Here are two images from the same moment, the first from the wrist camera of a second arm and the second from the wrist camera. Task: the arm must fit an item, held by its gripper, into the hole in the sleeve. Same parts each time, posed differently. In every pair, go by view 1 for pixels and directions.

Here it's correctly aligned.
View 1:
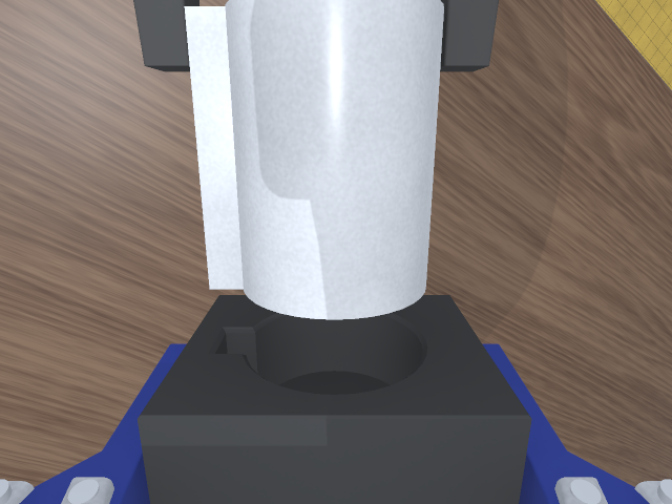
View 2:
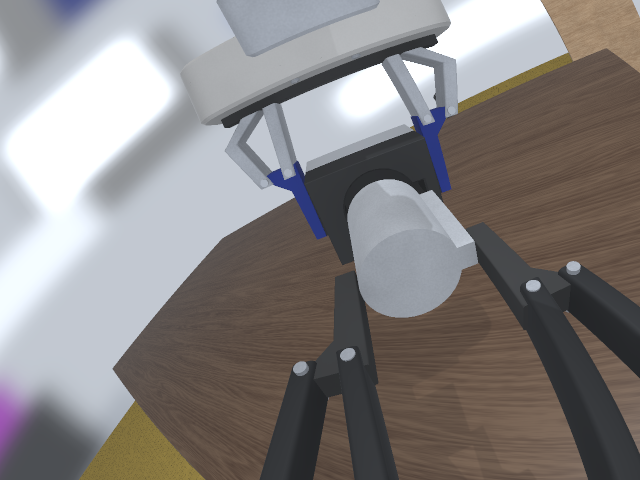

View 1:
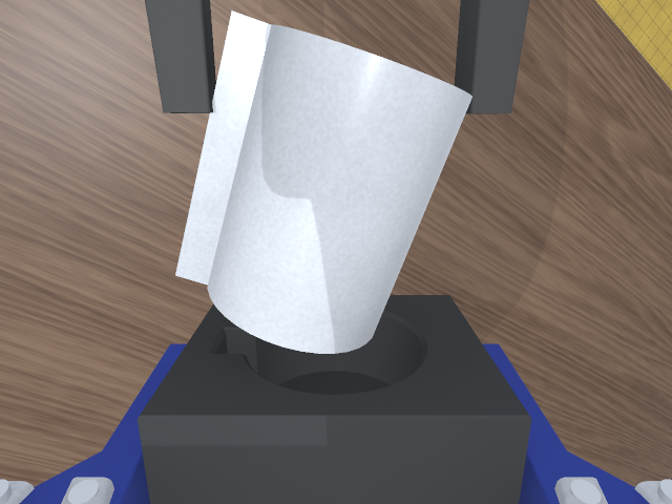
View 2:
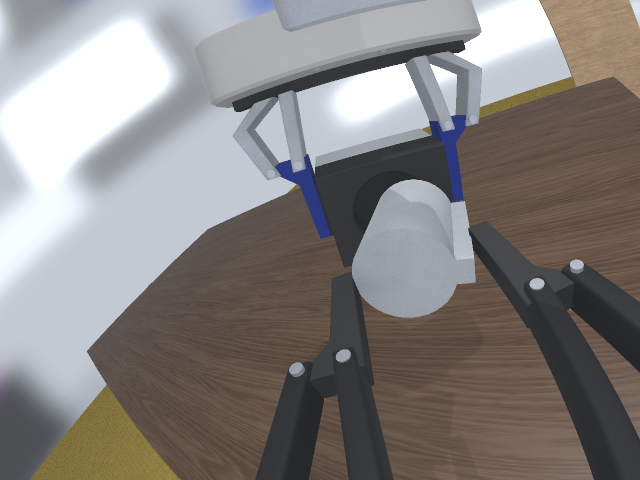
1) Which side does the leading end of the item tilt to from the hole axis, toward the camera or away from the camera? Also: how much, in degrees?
Away, 5°
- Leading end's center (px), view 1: [294, 299]
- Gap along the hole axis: 8.9 mm

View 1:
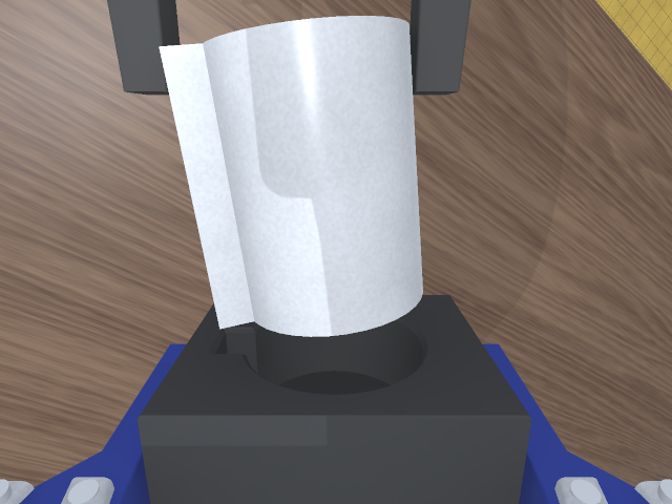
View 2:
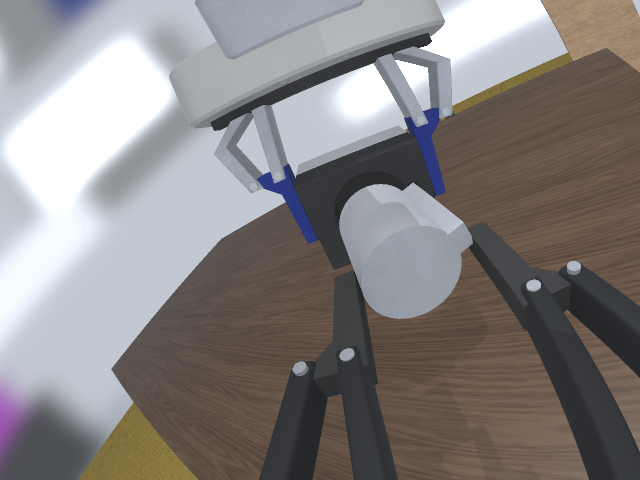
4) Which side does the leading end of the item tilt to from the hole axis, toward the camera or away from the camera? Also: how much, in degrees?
Away, 1°
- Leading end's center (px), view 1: [335, 293]
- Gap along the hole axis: 10.8 mm

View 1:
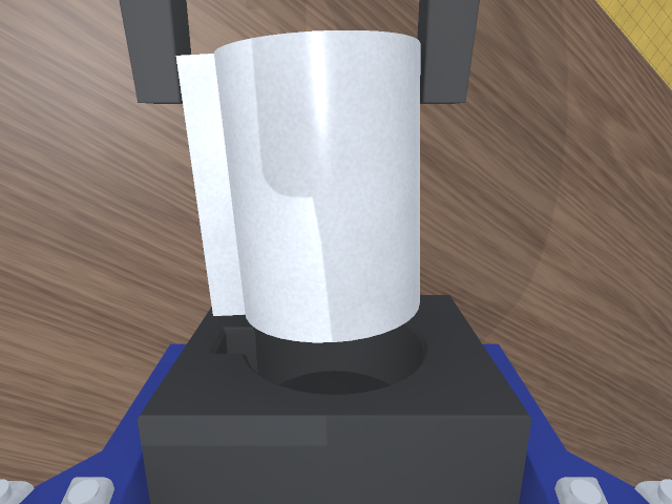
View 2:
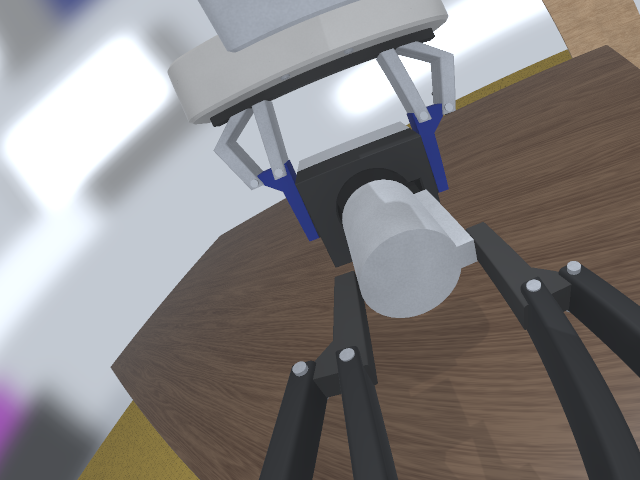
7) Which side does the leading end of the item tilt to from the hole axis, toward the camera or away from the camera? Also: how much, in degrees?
0°
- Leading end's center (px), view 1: [332, 301]
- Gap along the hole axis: 8.7 mm

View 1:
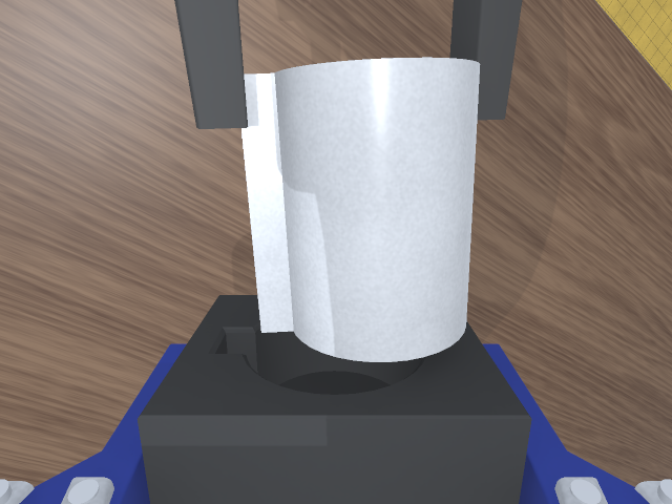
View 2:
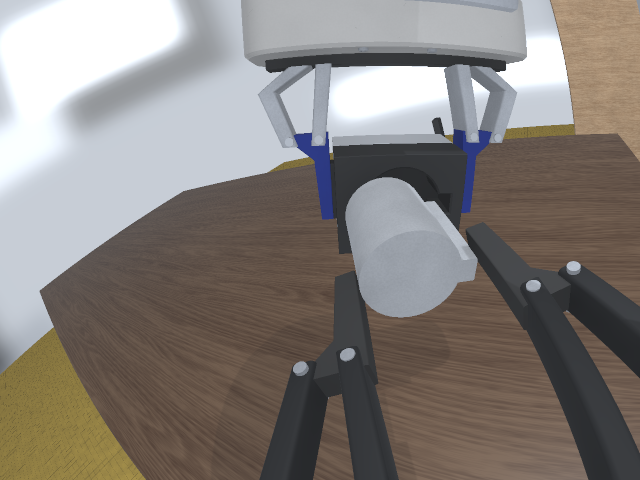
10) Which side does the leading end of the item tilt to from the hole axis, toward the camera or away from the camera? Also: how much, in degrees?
0°
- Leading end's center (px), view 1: [377, 316]
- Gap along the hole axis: 4.8 mm
